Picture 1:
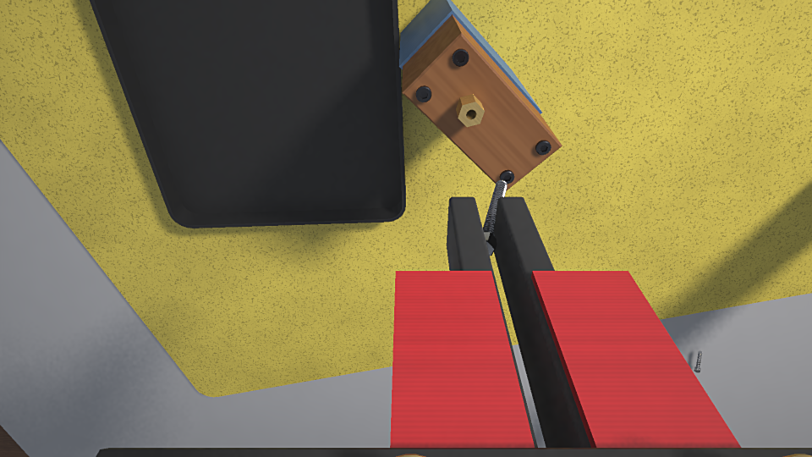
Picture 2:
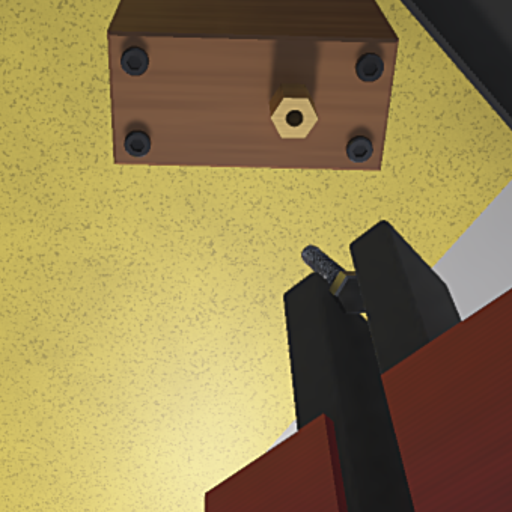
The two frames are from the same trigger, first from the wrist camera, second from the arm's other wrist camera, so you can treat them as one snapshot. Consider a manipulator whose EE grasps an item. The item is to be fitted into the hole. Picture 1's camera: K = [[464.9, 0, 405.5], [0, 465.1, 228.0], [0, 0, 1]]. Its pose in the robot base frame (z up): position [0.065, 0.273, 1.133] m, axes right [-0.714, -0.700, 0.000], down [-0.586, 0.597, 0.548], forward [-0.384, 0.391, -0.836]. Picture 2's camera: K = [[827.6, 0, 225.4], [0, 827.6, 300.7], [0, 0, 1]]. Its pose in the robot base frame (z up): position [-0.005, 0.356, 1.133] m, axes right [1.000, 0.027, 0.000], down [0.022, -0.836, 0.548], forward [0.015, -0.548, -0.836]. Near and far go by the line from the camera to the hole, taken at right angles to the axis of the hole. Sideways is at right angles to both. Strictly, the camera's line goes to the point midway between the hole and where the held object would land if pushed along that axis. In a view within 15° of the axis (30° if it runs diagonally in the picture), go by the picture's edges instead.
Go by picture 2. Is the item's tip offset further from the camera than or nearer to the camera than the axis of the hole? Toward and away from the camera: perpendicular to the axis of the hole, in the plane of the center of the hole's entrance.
further
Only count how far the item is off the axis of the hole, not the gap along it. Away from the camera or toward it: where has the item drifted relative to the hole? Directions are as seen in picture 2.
Away from it
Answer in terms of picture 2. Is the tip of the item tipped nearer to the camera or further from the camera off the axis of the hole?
further
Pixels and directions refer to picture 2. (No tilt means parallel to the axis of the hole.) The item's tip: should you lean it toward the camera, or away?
toward
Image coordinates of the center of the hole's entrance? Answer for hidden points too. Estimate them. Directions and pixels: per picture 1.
[471, 114]
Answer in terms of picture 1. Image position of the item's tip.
[501, 184]
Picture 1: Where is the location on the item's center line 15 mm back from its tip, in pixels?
[491, 221]
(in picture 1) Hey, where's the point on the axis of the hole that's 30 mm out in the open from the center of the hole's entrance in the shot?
[483, 149]
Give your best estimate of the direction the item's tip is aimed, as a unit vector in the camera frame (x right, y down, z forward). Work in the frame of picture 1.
[0.31, -0.64, 0.71]
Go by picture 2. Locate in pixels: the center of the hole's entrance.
[294, 118]
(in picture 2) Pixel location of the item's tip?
[310, 254]
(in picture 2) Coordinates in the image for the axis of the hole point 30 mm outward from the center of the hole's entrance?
[306, 183]
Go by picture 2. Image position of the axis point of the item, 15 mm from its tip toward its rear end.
[336, 277]
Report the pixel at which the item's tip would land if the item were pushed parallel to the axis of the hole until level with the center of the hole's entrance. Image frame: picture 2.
[288, 123]
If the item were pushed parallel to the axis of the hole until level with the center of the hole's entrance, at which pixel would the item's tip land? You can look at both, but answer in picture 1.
[476, 114]
